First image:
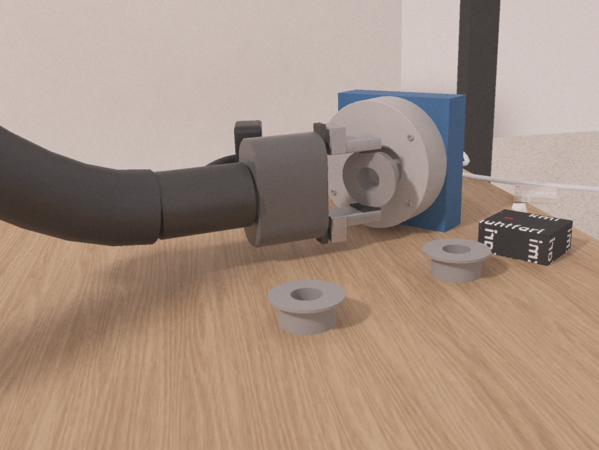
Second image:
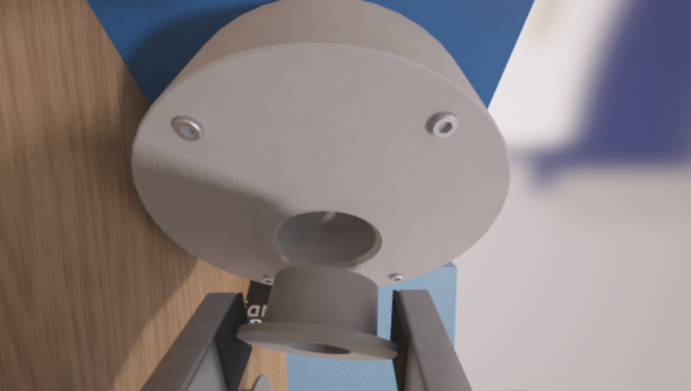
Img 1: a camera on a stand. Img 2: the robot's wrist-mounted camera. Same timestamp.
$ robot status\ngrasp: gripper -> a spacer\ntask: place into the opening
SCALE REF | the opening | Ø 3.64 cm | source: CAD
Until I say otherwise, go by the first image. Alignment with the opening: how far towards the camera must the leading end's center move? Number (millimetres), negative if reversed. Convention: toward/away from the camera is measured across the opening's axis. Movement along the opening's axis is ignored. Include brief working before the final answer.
The first image: leading end at (379, 172), opening at (382, 168)
The second image: leading end at (326, 286), opening at (326, 244)
Let g be the gap along the axis, d the offset away from the first image's camera, and s the offset downward in the first image
s ≈ 2.2 mm
In the first image it looks 3.3 mm out along the axis: 0.56 g + 0.83 d = 3.3
In the second image it looks 14.1 mm out along the axis: 0.86 g - 0.45 d + 0.24 s = 14.1
Solving: g = 13.2 mm, d = -4.9 mm
So: -4.9

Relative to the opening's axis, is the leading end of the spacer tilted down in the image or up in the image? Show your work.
Leading end at (379, 172)
10 mm back along its center line: (373, 175)
If it were straight, that would be at (372, 174)
The difference has a component of 1.5 px down in the image
At about 1.22 px/mm, that's 1.5 / 1.22 = 1.2 mm
Its tail end leans asin(1.2 / 10) = 7° that way, so its leading end points up in the image
So: up

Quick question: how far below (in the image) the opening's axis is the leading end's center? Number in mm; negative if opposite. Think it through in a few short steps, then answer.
Leading end at (379, 172), opening at (382, 168)
Gap along the axis ≈ 13.2 mm
Pushed straight in, it lands at (387, 169)
Its miss has a component of 2.6 px down in the image
Scale that way ≈ 1.18 px/mm
Offset = 2.6 / 1.18 = 2.2 mm
So: 2.2
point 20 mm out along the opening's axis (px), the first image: (369, 172)
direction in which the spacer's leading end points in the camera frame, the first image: [0.56, -0.36, 0.75]
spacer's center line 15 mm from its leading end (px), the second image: (319, 333)
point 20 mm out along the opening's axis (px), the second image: (324, 299)
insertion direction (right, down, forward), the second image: [-0.01, -0.75, 0.66]
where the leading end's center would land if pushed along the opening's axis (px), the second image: (327, 252)

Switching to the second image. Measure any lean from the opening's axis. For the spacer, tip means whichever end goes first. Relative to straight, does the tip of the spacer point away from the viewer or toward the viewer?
toward

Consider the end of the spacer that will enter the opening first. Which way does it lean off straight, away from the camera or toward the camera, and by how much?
Toward the camera, 5°
